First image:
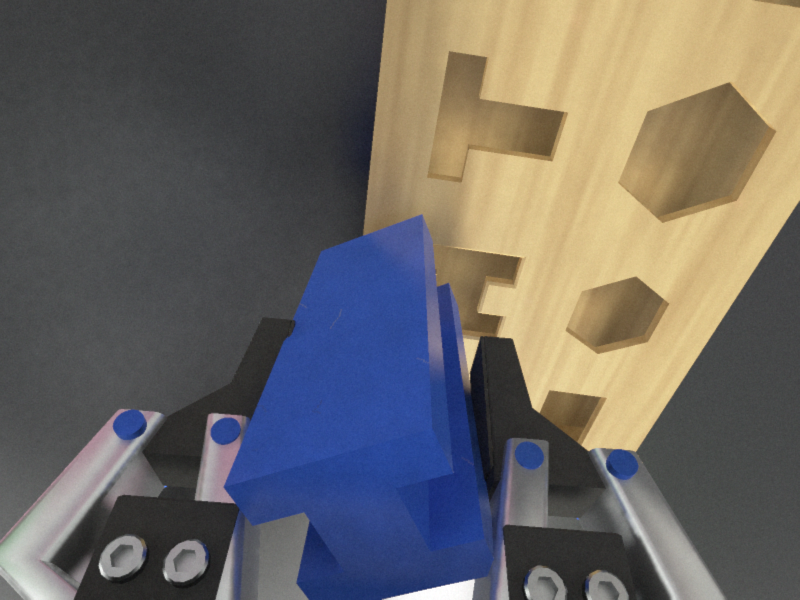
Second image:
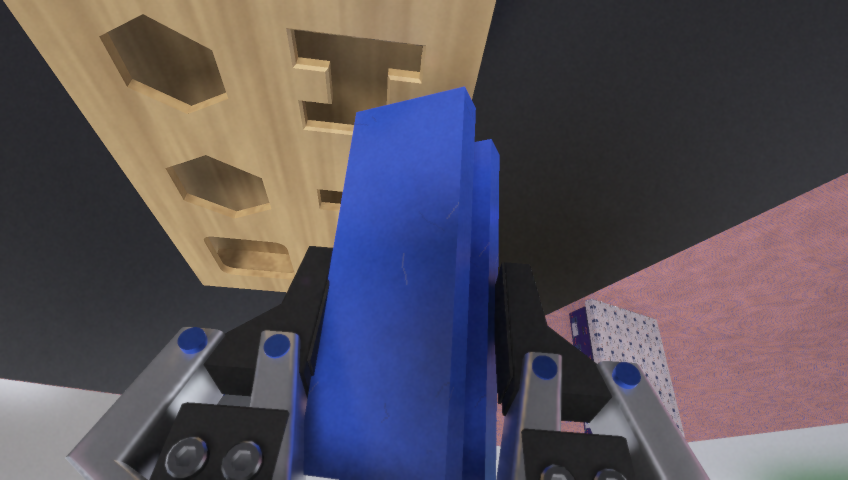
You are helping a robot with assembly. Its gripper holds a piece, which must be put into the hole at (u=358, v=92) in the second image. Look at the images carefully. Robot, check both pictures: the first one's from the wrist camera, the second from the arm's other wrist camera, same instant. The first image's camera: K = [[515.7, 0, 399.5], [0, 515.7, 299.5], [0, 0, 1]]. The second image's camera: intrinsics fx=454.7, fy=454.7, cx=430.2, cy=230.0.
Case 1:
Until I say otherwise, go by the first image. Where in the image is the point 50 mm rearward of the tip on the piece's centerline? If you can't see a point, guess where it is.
[380, 395]

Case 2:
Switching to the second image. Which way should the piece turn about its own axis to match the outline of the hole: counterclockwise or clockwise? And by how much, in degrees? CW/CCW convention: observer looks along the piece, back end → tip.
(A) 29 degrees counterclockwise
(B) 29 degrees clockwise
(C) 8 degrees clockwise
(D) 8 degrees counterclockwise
B

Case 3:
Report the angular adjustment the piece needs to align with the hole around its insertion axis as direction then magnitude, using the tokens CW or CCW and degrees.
CW 29

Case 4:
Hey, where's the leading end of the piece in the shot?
[431, 134]

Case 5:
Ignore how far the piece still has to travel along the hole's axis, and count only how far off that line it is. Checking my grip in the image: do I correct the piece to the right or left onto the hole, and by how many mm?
Left, 20 mm

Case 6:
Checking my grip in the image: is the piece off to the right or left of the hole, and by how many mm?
Right, 20 mm

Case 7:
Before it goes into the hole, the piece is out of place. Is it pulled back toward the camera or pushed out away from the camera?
Pushed out

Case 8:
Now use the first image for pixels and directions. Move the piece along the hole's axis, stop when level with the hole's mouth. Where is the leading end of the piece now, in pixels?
[392, 267]

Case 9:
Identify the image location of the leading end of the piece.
[391, 279]

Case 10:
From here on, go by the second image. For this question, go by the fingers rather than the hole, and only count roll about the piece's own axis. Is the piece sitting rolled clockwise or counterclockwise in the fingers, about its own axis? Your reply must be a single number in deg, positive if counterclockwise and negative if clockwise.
26

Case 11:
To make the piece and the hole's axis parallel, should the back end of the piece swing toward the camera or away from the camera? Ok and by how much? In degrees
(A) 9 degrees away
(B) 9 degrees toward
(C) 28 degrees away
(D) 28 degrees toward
B

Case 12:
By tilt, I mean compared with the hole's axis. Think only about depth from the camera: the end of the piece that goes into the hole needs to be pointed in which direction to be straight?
Away from the camera

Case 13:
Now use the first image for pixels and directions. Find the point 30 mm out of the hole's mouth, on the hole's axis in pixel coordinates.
[461, 367]

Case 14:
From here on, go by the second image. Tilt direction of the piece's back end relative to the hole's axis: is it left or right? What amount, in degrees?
0 degrees

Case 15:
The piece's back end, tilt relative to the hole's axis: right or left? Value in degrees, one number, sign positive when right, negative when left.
0

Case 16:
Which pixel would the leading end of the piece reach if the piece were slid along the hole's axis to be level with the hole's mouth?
[432, 119]

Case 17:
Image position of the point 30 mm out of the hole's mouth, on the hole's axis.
[340, 184]

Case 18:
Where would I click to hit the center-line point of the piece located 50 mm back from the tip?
[415, 324]

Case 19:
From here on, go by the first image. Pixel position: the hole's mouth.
[457, 295]

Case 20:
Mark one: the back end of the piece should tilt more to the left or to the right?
left

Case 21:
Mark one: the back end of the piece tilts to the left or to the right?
right
